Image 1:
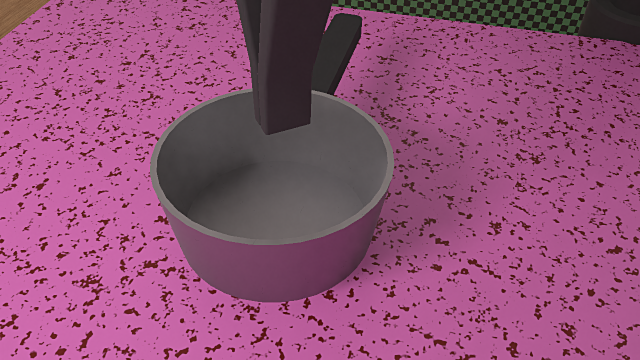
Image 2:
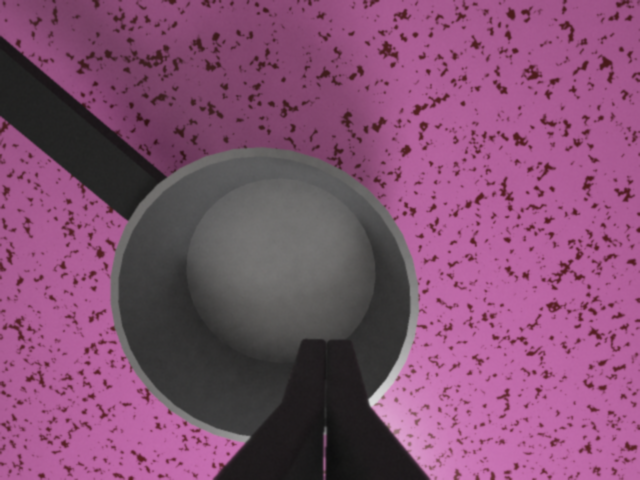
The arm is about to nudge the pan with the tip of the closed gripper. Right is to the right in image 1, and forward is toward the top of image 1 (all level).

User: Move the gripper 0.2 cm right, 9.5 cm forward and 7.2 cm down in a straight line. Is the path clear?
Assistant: No
